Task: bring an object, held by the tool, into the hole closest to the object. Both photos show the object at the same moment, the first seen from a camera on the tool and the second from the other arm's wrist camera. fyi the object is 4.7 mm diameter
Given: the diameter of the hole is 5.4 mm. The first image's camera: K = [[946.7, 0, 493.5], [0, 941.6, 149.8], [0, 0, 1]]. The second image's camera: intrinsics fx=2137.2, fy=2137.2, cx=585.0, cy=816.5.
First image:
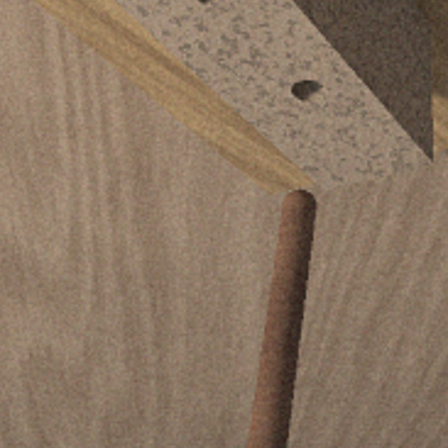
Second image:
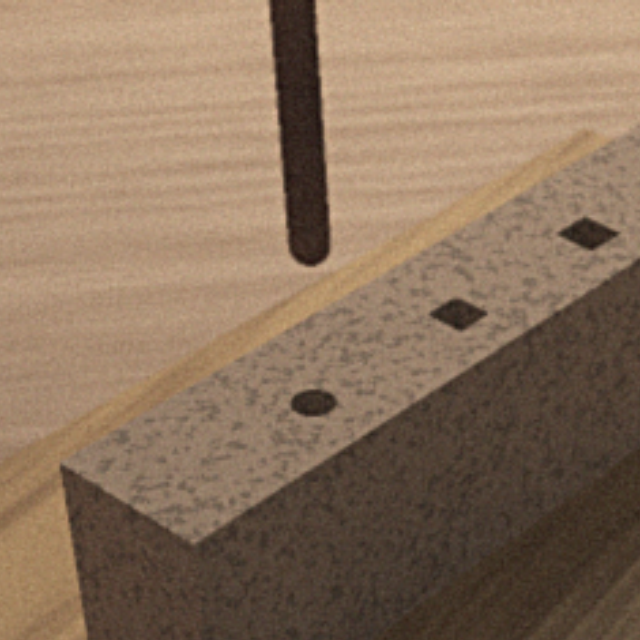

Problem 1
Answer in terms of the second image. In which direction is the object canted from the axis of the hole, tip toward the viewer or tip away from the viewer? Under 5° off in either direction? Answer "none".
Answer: none

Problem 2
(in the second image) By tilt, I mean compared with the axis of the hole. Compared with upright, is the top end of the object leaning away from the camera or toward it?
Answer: away
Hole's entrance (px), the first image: x=308, y=91
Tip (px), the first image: x=301, y=191
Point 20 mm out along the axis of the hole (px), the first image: x=300, y=204
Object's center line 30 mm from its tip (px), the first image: x=273, y=399
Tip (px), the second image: x=311, y=263
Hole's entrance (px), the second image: x=313, y=403
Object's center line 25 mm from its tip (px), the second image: x=295, y=40
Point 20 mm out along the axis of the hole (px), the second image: x=305, y=249
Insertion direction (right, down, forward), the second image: [-0.05, 0.69, 0.72]
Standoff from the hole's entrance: 18.2 mm
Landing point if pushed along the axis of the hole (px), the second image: x=318, y=402
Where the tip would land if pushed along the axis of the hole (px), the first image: x=309, y=89

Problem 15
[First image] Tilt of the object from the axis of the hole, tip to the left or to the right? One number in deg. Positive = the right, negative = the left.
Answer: 3.1

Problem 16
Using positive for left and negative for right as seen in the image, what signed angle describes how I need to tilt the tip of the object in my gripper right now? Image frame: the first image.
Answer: 3.1°
